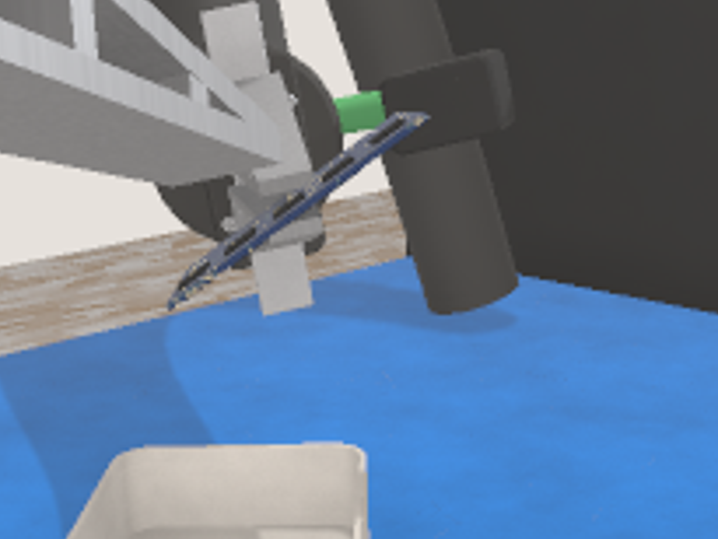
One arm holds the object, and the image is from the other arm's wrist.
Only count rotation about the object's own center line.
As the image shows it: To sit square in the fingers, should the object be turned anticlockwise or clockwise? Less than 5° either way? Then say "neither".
Clockwise

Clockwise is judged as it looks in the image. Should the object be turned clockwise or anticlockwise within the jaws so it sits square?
Clockwise

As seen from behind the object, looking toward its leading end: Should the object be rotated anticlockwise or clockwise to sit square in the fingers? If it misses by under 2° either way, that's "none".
Anticlockwise

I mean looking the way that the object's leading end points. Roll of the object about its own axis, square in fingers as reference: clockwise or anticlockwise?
Clockwise
